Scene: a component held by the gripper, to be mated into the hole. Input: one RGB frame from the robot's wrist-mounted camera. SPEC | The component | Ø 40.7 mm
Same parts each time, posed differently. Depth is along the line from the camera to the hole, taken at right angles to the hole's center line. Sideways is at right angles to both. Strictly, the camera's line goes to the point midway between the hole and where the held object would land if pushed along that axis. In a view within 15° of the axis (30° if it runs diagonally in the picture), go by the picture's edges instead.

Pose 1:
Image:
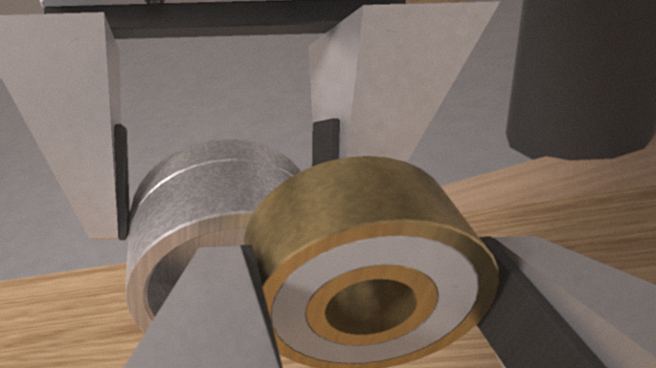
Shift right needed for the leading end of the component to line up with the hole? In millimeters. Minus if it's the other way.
-26.1

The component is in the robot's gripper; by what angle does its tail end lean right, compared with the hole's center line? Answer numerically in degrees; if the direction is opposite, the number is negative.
-3.3

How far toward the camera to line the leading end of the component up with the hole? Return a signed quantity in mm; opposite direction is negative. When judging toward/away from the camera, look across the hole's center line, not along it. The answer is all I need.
-10.7
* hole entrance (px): (234, 296)

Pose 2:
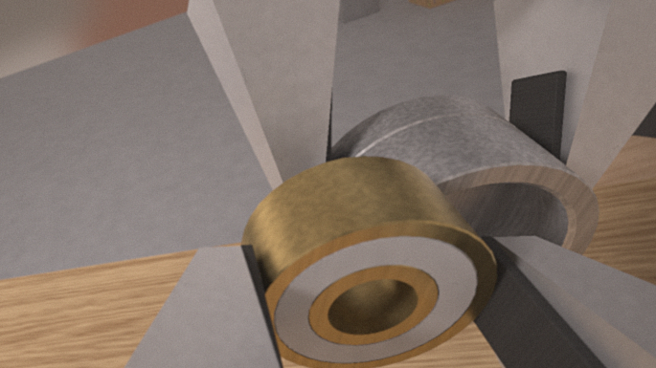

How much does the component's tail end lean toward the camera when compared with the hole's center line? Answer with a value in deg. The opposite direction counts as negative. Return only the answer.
0.0

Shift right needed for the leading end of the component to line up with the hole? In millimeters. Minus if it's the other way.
18.7

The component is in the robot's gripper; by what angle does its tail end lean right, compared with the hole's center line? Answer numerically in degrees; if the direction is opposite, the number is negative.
0.1

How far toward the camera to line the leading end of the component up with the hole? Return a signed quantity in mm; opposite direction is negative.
-24.7
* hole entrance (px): (464, 261)

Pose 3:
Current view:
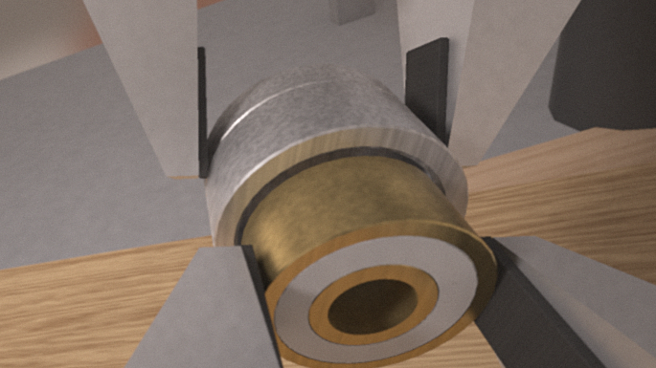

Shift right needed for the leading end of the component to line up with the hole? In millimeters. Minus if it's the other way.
-0.1

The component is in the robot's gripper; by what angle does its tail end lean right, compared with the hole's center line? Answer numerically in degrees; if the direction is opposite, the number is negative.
-0.1

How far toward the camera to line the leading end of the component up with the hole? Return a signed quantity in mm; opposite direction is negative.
-0.2
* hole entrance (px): (336, 235)

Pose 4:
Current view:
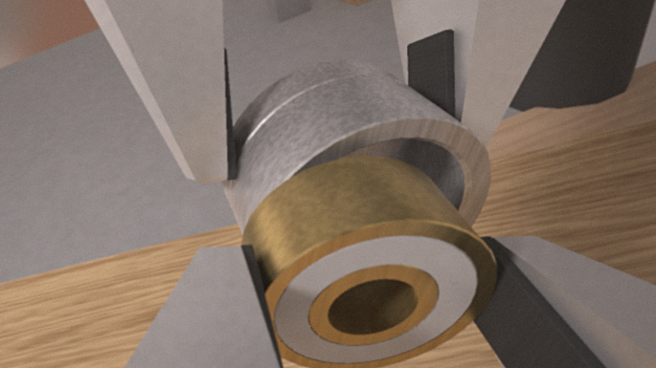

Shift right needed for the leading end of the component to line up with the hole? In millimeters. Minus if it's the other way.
6.8

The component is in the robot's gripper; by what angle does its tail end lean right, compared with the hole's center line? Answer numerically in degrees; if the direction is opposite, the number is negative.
-5.7

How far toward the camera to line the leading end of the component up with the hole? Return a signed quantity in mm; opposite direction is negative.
-5.6
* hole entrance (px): (370, 226)

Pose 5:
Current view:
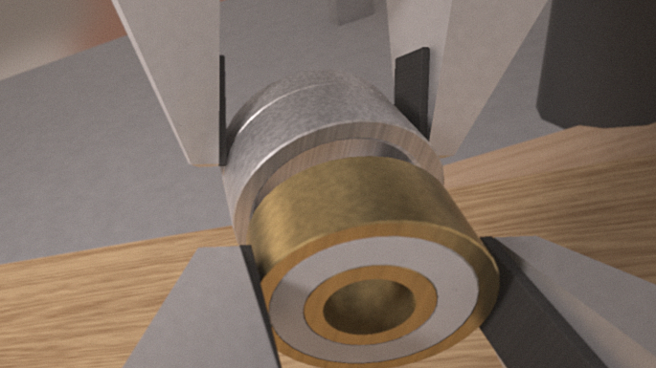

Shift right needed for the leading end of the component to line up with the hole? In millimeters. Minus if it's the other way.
0.7

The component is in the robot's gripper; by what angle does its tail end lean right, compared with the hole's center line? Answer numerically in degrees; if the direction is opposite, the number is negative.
-5.4

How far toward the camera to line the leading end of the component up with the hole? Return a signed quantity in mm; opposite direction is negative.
-10.3
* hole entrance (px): (335, 212)
